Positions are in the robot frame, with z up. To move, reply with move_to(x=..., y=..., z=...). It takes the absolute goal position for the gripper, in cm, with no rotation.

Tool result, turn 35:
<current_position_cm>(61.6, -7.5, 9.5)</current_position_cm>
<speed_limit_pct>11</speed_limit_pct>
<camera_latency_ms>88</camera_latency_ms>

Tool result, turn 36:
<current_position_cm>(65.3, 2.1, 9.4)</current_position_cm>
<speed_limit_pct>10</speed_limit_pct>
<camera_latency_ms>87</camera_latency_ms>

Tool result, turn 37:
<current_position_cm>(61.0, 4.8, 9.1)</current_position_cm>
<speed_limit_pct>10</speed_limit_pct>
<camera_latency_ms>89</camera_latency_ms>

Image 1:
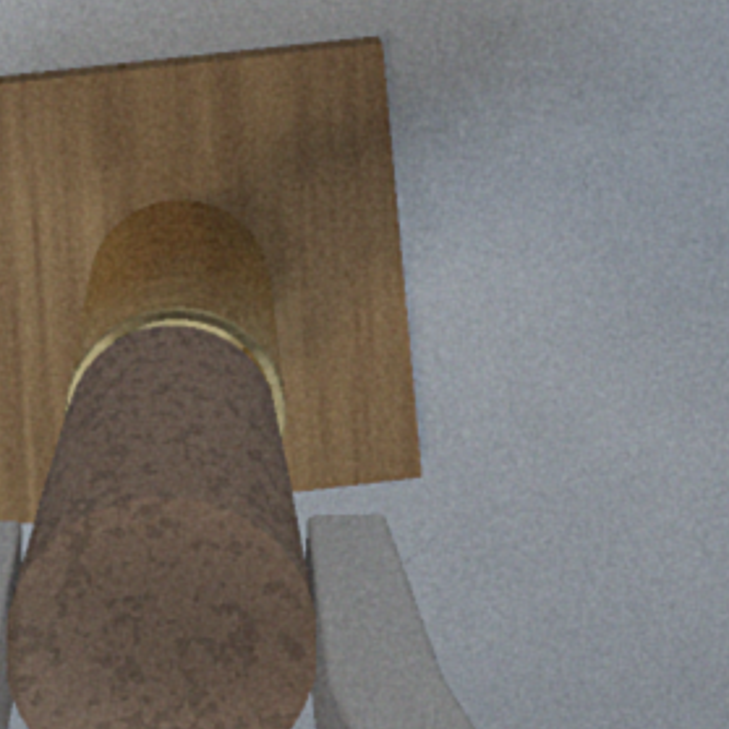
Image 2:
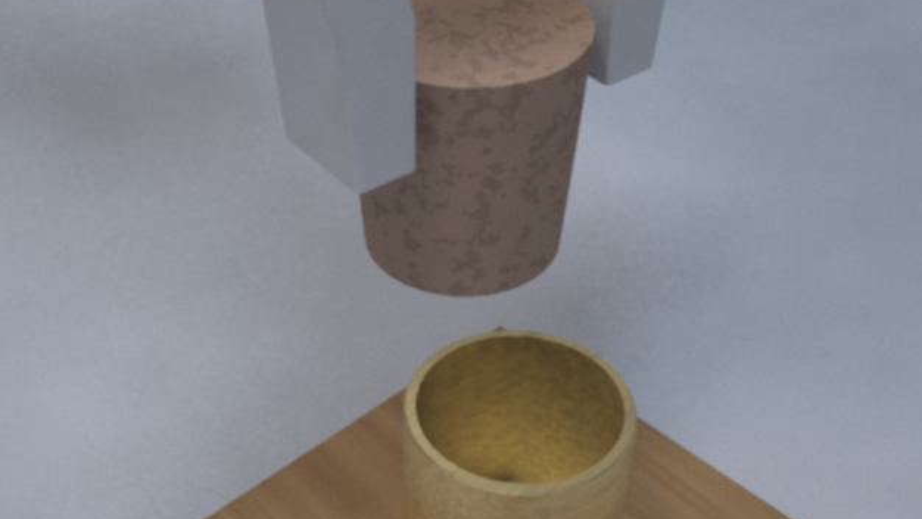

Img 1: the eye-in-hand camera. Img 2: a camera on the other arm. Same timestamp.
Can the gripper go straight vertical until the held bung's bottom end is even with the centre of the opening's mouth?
move_to(x=61.0, y=4.8, z=6.7)

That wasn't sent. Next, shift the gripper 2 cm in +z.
move_to(x=61.0, y=4.8, z=11.1)

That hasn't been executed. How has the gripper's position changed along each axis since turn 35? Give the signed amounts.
(-0.6, 12.3, -0.4)
